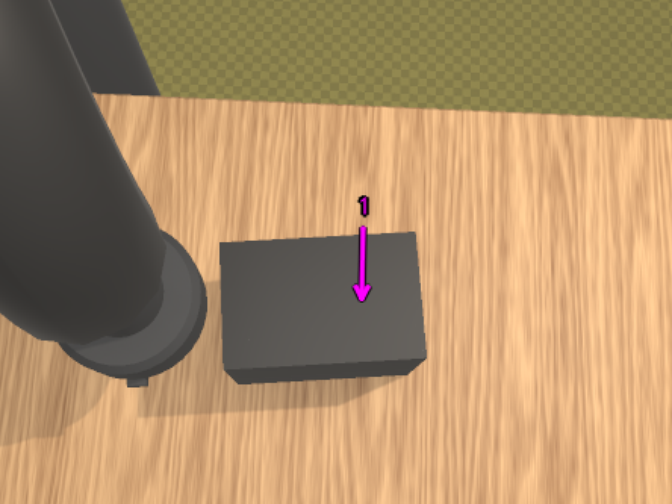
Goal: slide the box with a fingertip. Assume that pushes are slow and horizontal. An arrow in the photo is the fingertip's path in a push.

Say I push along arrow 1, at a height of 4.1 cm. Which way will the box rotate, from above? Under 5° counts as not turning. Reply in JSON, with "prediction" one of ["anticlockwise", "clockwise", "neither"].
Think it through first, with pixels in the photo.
The push goes from [363, 228] to [361, 298].
In the photo, it goes mostly down.
The center of mass is at [320, 313].
The push's line passes right of the center of mass.
Pushing down, right of the center of mass, turns it clockwise.
Answer: {"prediction": "clockwise"}
